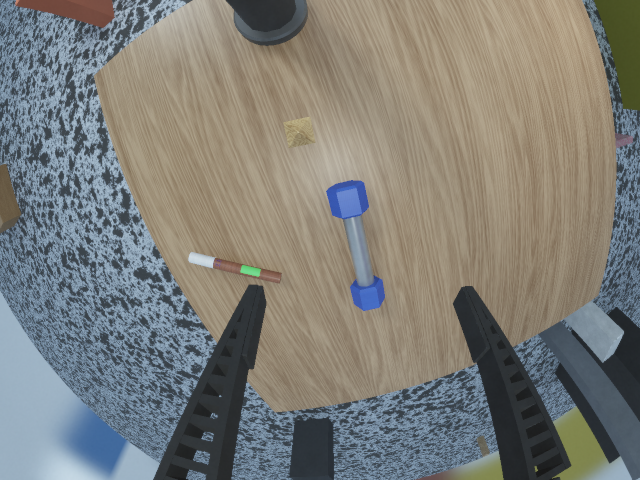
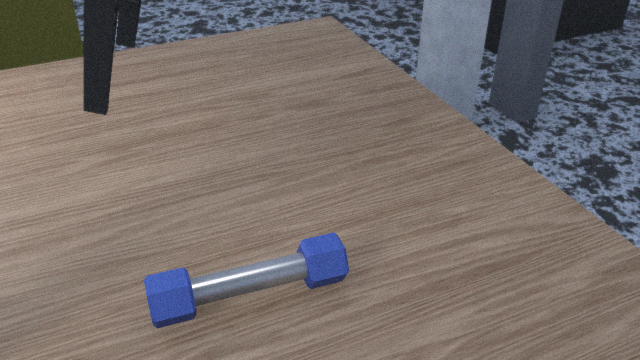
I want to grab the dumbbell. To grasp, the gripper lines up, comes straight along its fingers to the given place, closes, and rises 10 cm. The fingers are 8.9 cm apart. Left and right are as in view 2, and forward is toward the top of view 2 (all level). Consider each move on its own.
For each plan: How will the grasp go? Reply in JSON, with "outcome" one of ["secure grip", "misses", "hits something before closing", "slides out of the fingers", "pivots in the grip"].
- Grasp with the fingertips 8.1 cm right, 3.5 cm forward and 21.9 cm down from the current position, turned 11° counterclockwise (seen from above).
{"outcome": "secure grip"}
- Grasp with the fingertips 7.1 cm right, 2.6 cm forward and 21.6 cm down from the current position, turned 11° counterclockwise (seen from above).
{"outcome": "secure grip"}
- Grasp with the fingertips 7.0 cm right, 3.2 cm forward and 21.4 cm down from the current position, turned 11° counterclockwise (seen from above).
{"outcome": "secure grip"}
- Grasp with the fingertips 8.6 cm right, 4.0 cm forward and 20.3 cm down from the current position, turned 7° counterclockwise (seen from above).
{"outcome": "slides out of the fingers"}
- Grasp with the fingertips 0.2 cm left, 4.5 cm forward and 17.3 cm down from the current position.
{"outcome": "misses"}
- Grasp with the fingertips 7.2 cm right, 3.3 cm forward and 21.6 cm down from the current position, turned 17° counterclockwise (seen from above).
{"outcome": "secure grip"}
